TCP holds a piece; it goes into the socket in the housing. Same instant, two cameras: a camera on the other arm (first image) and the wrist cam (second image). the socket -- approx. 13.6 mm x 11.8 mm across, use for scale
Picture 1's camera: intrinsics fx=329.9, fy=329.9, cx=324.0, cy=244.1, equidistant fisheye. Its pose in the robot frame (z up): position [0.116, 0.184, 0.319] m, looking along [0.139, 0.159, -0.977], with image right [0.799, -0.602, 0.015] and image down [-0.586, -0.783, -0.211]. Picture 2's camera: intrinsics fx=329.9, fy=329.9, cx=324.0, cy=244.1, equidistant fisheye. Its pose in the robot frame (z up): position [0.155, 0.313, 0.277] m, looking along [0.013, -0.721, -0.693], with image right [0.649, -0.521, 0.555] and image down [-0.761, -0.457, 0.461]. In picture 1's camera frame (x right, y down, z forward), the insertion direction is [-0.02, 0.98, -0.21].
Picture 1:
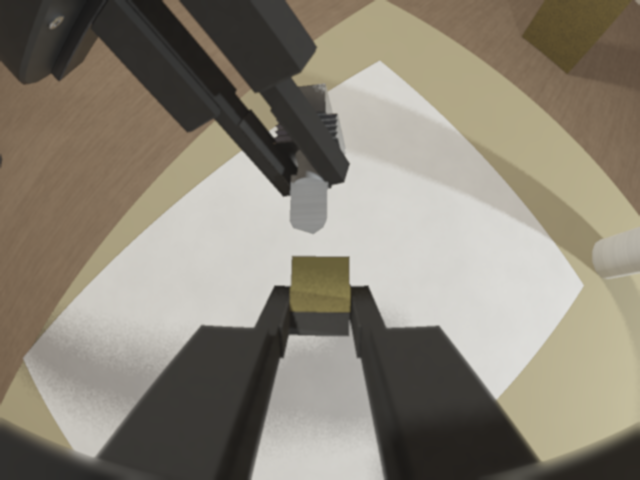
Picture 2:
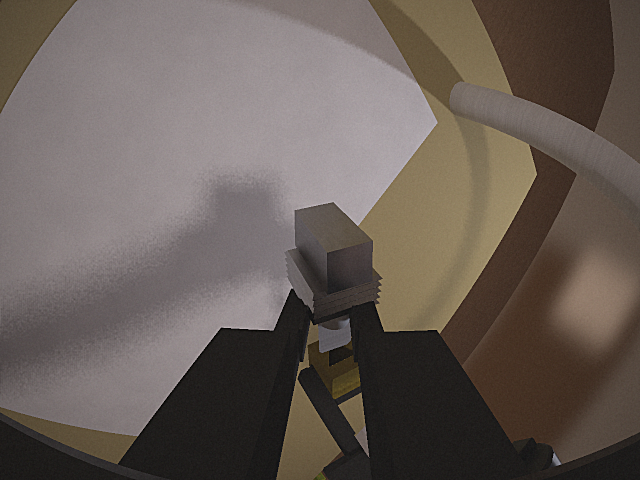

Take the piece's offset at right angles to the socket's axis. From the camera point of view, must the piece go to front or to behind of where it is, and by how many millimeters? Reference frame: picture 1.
To behind, 0.9 mm
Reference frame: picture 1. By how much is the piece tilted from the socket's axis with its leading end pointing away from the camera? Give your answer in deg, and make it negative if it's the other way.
0
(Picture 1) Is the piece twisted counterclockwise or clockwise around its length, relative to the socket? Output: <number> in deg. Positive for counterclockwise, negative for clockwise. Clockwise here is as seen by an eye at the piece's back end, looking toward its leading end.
-7
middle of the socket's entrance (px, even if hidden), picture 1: (322, 261)
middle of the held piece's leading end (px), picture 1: (310, 230)
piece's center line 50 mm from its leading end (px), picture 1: (314, 107)
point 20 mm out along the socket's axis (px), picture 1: (323, 203)
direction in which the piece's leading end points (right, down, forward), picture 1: [-0.02, 0.98, -0.22]
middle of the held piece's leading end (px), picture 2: (331, 343)
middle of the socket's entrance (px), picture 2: (338, 352)
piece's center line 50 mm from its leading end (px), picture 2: (330, 228)
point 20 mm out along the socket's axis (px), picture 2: (339, 319)
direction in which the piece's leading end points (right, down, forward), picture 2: [0.02, 0.83, 0.55]
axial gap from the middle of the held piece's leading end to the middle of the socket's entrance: 10.2 mm
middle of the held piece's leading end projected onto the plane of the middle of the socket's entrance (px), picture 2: (331, 358)
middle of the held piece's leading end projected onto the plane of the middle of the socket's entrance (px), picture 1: (309, 260)
